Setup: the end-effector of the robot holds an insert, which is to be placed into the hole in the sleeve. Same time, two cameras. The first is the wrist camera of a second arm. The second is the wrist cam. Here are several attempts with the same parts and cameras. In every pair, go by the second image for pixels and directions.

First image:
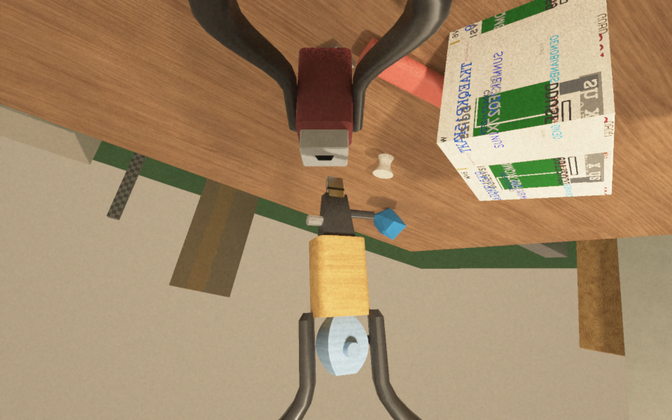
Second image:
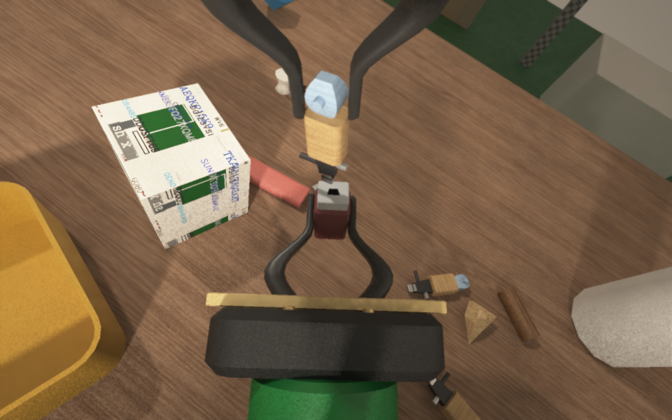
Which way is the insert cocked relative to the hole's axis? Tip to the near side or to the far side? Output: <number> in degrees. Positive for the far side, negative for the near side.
0
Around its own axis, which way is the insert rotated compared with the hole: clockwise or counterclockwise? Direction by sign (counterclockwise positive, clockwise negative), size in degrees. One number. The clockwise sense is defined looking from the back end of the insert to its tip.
-25
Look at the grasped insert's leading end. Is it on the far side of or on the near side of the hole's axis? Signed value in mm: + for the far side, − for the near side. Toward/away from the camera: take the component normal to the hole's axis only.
1.9
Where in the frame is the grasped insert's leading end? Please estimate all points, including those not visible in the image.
(328, 180)
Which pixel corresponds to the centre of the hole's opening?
(333, 191)
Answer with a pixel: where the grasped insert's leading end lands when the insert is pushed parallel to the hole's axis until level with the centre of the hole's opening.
(327, 188)

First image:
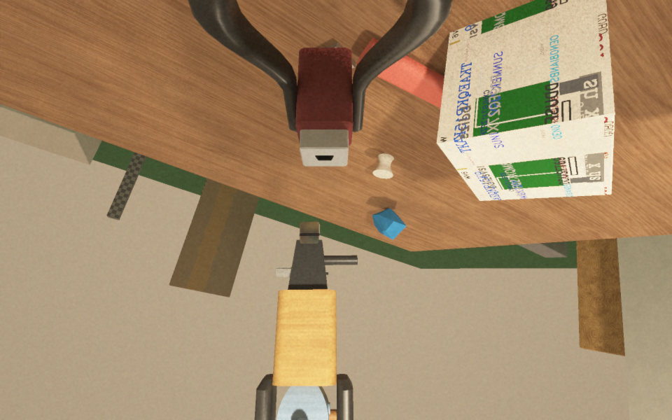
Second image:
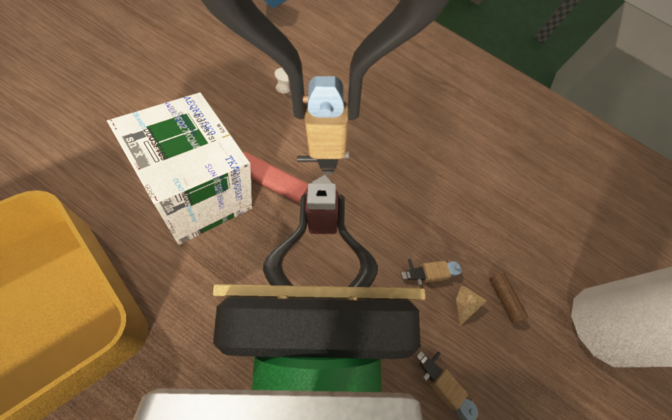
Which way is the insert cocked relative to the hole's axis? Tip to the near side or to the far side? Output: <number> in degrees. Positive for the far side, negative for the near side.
5
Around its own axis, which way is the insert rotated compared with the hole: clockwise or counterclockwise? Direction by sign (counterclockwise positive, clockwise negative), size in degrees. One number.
1
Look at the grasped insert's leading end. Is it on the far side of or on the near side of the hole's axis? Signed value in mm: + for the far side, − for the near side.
-1.3
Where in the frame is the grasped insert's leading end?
(328, 171)
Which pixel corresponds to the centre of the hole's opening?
(321, 193)
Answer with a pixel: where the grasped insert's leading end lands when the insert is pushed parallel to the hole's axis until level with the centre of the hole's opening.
(328, 195)
